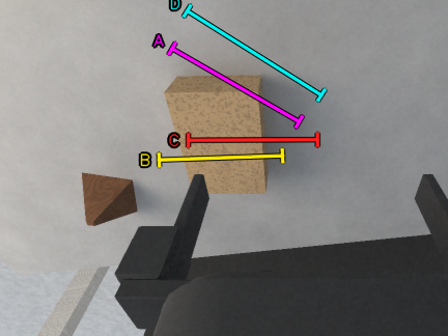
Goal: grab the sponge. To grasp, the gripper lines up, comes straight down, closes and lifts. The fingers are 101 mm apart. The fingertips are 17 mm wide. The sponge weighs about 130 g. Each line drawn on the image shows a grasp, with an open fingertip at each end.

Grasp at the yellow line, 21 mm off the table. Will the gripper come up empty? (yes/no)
no
